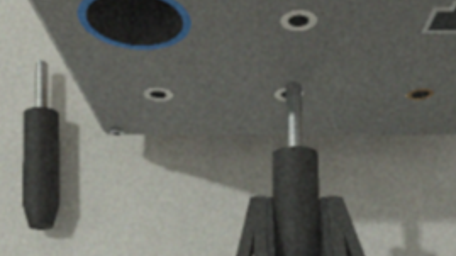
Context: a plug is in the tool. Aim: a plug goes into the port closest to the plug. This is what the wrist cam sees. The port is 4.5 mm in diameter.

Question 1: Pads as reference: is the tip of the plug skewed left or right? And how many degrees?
0°
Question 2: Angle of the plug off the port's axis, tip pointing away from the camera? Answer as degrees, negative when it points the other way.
0
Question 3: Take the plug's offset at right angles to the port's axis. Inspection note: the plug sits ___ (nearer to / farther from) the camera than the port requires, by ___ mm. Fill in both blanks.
Nearer to, 7.5 mm
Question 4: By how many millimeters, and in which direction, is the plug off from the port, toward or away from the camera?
7.5 mm toward the camera
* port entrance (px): (289, 94)
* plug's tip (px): (293, 84)
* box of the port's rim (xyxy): [280, 90, 298, 98]
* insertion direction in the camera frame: [0.00, -0.96, 0.28]
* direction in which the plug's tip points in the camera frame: [0.00, -0.96, 0.28]
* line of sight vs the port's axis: 64°
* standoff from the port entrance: 1.1 mm
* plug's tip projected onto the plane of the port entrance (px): (293, 80)
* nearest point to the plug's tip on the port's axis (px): (289, 98)
